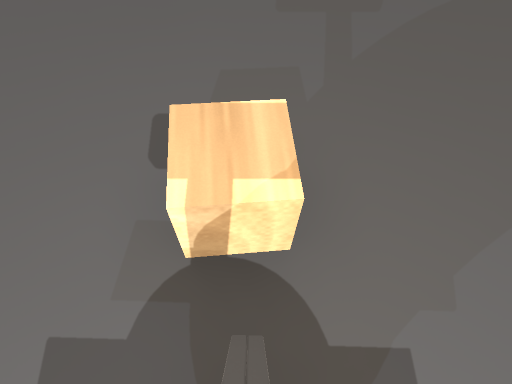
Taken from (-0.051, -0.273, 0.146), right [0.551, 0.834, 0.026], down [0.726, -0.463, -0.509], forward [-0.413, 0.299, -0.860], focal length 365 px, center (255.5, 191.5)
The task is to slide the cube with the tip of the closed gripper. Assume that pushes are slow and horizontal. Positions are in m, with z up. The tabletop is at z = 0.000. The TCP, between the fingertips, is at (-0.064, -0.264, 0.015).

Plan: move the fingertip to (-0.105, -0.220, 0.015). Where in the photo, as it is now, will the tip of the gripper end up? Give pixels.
(283, 199)

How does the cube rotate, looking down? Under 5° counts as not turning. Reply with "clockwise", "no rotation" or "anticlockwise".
anticlockwise
